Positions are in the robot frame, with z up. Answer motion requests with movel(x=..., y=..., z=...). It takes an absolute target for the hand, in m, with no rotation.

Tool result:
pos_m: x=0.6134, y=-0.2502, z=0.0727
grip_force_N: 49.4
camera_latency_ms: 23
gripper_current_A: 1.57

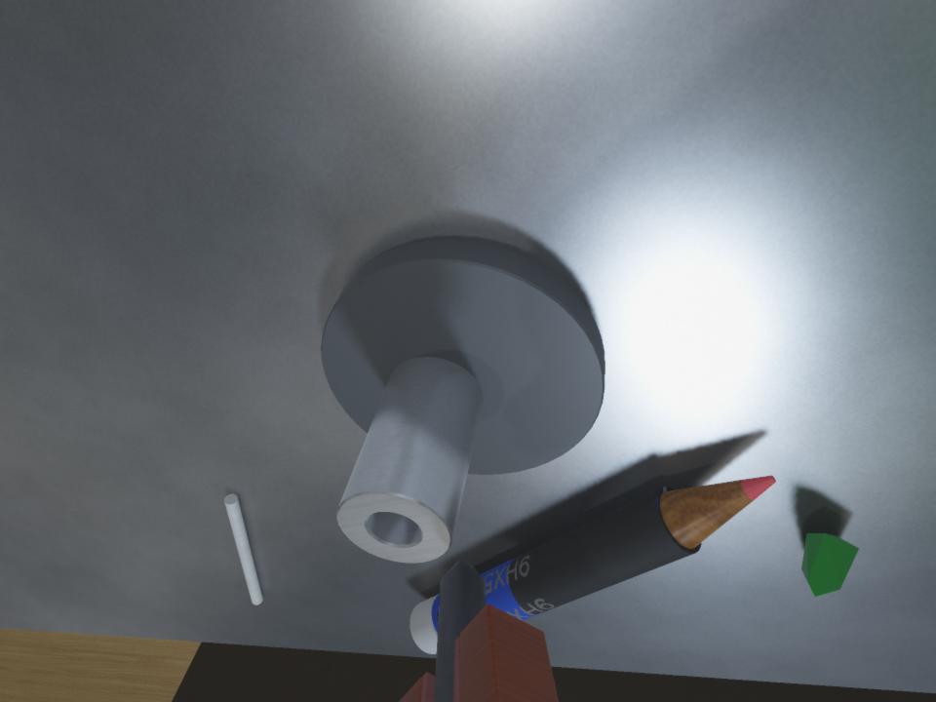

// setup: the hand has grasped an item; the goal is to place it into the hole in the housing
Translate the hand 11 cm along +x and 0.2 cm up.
movel(x=0.7234, y=-0.2502, z=0.0747)

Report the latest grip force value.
49.4 N
